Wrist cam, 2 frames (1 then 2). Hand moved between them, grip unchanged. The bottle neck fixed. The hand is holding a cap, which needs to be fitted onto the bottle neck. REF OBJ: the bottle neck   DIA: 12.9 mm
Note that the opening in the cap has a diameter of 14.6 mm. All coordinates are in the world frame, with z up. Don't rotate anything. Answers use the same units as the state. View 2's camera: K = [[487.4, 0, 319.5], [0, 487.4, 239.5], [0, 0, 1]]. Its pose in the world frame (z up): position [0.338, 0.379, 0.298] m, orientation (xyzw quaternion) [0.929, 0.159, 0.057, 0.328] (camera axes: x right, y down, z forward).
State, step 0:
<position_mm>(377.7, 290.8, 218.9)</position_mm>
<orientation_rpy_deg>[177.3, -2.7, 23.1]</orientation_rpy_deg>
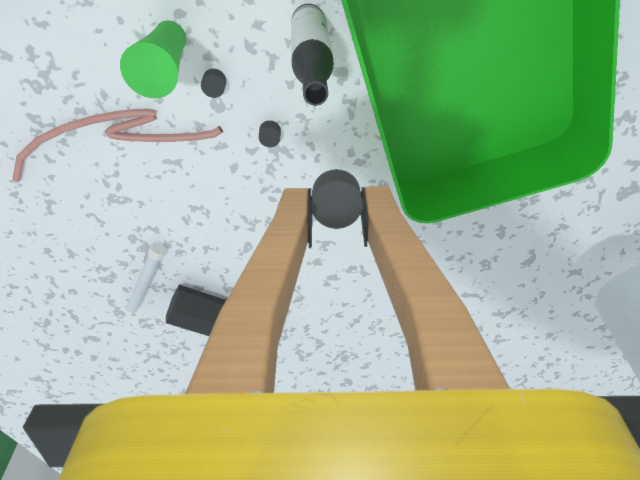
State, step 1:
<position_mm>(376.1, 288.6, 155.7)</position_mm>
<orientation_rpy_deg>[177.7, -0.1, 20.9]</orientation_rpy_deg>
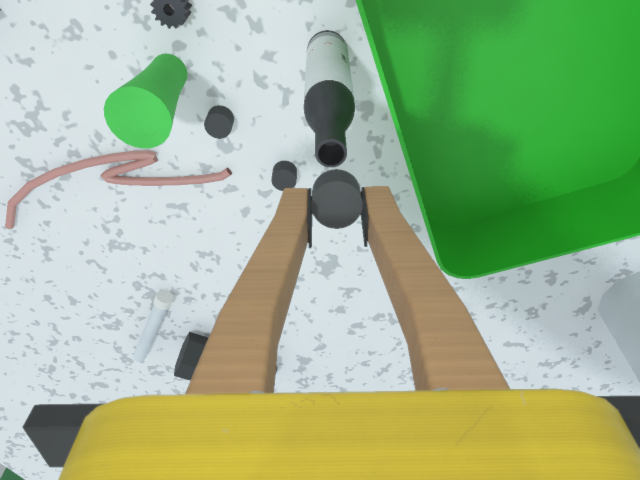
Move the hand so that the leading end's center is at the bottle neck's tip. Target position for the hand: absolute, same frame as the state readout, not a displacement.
(374.3, 289.5, 130.3)
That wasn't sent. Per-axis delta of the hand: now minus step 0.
(-1.6, -2.2, -63.2)
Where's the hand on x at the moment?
376.1
